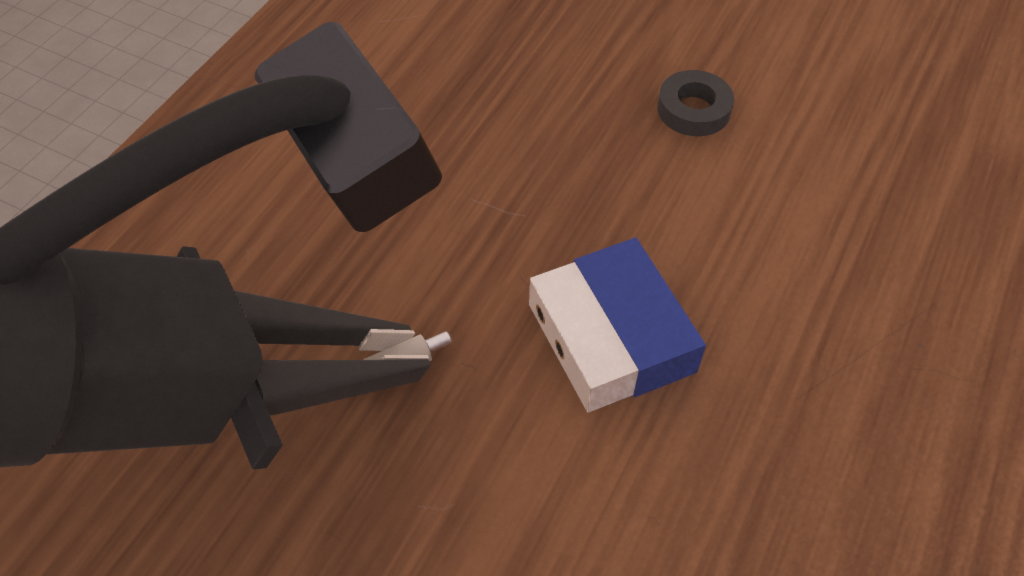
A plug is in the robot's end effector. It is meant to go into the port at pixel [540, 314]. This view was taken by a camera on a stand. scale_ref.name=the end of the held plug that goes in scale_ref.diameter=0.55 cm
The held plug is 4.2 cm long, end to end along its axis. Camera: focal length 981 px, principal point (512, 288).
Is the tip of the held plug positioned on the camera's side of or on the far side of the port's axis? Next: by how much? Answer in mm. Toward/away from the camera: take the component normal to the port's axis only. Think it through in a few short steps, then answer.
Leading end at (450, 336), port at (540, 314)
Gap along the axis ≈ 37.5 mm
Pushed straight in, it lands at (533, 306)
Its miss has a component of 3.5 px away from the camera
Scale that way ≈ 0.61 px/mm
Offset = 3.5 / 0.61 = 5.7 mm
=> far side, 5.7 mm
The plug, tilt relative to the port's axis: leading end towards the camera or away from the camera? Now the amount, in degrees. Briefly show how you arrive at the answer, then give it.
If it were straight, the plug would be seen about 81° from end-on
It's seen about 78° from end-on
Its rear end leans 81 - 78 = 3° towards the camera, so its leading end points away from the camera
=> away, 3°
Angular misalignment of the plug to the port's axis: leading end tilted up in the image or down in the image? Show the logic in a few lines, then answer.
Leading end at (450, 336)
10 mm back along its center line: (427, 346)
If it were straight, that would be at (427, 344)
The difference has a component of 1.7 px down in the image
At about 2.47 px/mm, that's 1.7 / 2.47 = 0.7 mm
Its rear end leans asin(0.7 / 10) = 4° that way, so its leading end points up in the image
=> up
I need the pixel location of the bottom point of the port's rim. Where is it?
(543, 321)
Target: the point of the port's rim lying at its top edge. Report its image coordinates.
(538, 307)
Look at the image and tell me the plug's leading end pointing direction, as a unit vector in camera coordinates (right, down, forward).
[0.88, -0.38, 0.28]
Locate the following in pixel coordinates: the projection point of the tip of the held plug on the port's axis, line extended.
(455, 345)
